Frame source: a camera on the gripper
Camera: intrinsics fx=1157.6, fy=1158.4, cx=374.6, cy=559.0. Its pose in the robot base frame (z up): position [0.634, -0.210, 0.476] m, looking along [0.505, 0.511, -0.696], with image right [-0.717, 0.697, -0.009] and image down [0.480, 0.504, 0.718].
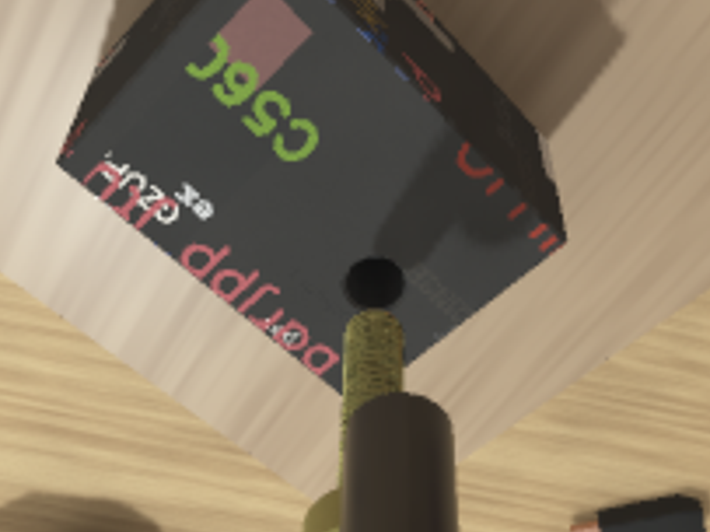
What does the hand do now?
It's lined up and straight, so guide it straight in.
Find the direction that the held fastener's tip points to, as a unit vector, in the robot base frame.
[0.00, 0.00, -1.00]
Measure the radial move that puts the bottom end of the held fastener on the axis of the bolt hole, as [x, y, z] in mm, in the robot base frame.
[0.0, 0.0, 0.0]
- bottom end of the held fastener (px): (374,333)
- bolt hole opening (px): (375,285)
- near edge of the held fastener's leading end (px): (374,308)
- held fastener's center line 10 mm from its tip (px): (373,379)
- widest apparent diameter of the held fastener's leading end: 57 px
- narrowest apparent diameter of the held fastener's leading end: 48 px
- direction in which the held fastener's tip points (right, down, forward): [0.01, -0.72, 0.70]
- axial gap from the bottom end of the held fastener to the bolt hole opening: 11.5 mm
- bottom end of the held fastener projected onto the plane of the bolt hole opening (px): (375,285)
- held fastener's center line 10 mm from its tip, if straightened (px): (373,379)
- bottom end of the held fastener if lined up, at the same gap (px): (374,333)
